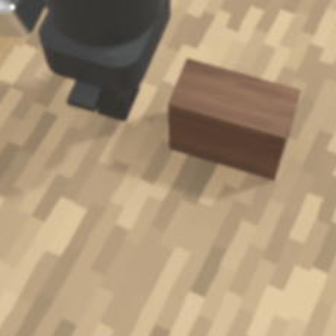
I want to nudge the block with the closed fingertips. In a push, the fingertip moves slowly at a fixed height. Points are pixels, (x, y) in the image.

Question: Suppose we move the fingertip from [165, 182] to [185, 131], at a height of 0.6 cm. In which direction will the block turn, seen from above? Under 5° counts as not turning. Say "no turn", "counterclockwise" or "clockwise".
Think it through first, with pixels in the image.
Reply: In the image, it goes mostly up.
The center of mass is at [231, 121]. Projected to the push's height, it's at [229, 138].
The push's line passes left of the center of mass.
Pushing up, left of the center of mass, turns it clockwise.
Answer: clockwise
